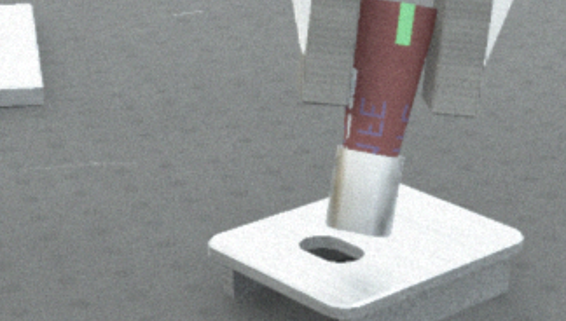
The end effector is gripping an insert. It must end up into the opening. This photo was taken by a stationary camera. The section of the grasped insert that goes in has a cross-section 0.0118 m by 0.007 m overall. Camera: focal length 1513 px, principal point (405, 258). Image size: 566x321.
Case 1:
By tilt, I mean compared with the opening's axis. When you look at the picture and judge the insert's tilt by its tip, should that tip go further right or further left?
The tip should go further right.

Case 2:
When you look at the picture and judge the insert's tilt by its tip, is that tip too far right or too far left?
The tip is too far left.

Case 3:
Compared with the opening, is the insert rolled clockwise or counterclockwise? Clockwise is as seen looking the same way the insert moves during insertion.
Counterclockwise

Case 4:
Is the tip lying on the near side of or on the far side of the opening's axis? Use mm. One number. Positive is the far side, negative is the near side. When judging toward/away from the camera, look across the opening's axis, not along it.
-5

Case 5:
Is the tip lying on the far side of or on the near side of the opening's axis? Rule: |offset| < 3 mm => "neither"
Near side

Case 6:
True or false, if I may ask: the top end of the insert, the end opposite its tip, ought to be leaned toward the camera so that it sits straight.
True

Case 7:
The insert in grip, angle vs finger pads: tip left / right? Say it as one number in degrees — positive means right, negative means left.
-4

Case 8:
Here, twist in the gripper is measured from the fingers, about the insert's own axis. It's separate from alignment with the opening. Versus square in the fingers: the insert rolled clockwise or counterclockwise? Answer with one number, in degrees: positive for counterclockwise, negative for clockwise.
-24
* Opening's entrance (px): (331, 248)
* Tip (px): (357, 230)
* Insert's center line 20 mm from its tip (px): (376, 116)
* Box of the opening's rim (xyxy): [298, 235, 365, 263]
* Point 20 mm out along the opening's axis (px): (332, 142)
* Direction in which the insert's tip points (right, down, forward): [-0.16, 0.97, 0.16]
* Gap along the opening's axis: 6 mm
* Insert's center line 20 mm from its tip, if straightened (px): (359, 120)
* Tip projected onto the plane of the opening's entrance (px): (357, 261)
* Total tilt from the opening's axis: 17°
